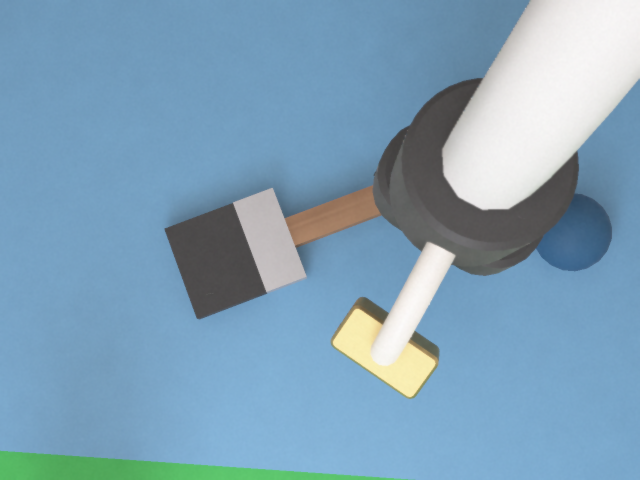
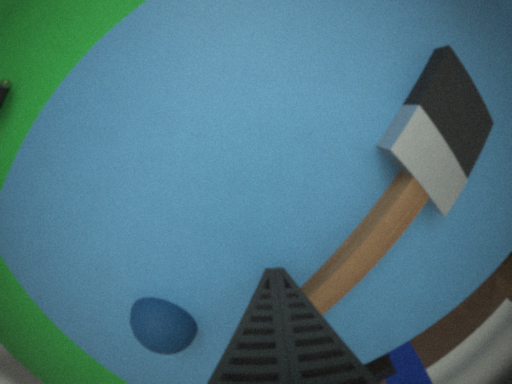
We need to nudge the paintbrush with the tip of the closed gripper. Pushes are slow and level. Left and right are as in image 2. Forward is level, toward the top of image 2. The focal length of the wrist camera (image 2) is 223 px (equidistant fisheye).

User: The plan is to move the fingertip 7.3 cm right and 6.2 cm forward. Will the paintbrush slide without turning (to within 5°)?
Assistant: Yes.
